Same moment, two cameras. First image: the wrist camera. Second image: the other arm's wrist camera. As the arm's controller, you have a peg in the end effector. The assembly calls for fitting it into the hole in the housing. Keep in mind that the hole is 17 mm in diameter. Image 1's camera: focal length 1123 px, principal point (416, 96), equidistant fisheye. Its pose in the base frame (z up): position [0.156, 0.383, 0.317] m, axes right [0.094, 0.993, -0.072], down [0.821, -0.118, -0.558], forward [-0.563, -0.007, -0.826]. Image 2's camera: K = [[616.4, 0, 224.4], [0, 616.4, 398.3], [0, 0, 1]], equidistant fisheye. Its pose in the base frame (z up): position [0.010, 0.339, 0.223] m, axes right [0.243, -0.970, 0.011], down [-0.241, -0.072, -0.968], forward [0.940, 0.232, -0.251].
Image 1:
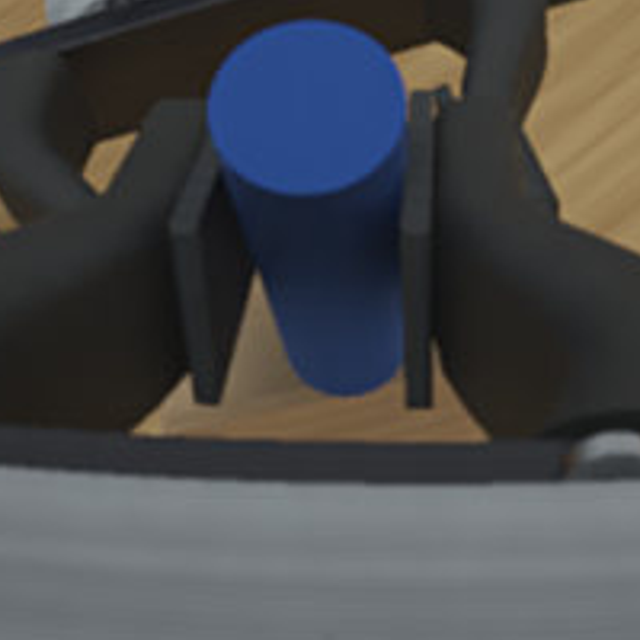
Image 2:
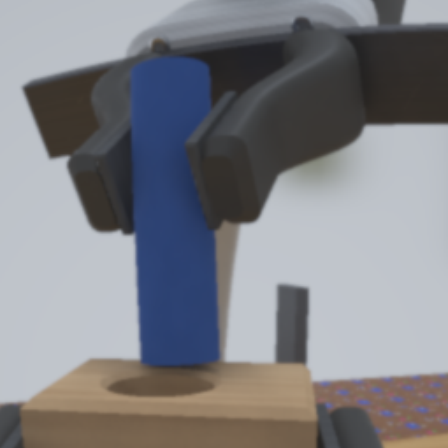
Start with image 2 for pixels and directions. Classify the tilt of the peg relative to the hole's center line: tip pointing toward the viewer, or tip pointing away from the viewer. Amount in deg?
toward, 6.0°
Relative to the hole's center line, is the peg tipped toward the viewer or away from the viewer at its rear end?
away
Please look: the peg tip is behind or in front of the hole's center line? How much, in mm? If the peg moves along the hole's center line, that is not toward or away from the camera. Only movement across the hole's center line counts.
behind, 11.3 mm
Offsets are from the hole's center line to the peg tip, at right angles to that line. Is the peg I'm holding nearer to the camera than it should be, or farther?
It's farther than it should be.
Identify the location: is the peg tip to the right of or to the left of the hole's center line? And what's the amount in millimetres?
right, 3.2 mm
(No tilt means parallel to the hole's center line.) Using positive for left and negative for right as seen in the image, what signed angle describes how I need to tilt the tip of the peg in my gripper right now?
2.1°
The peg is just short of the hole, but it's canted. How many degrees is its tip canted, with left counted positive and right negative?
-2.1°
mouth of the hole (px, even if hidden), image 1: (335, 248)
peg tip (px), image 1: (346, 337)
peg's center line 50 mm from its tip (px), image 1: (308, 115)
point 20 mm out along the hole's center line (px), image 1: (308, 157)
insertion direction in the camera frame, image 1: [0.07, 0.57, 0.82]
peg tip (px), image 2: (180, 360)
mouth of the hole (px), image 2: (160, 381)
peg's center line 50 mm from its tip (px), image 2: (170, 79)
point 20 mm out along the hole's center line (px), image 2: (159, 251)
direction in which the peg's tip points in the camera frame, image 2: [0.04, 0.99, 0.17]
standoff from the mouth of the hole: 0.9 mm
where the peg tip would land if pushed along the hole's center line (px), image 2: (180, 365)
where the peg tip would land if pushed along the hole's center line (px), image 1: (347, 340)
